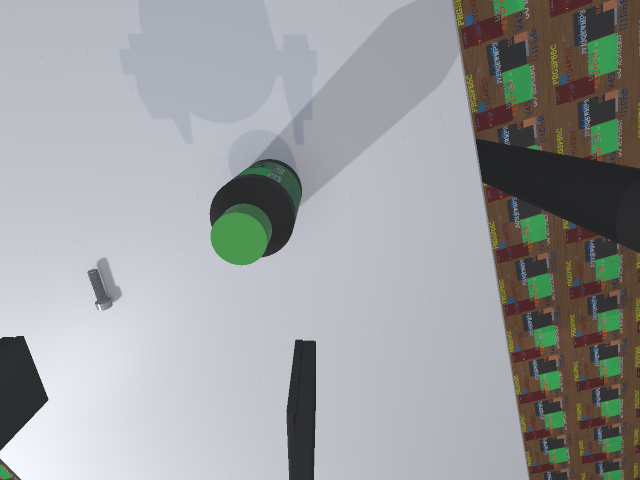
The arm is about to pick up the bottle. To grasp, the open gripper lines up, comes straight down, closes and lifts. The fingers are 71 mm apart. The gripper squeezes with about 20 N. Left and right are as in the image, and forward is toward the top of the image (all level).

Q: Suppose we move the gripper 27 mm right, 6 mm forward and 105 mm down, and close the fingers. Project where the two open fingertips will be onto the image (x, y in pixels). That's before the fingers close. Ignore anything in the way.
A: (232, 224) and (358, 226)

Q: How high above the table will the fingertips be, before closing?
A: 83 mm

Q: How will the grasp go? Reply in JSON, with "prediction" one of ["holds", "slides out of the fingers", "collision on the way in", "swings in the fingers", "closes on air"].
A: {"prediction": "collision on the way in"}

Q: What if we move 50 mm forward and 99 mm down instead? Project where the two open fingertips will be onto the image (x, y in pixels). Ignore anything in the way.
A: (167, 145) and (309, 146)

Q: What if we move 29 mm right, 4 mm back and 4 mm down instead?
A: (150, 370) and (397, 373)
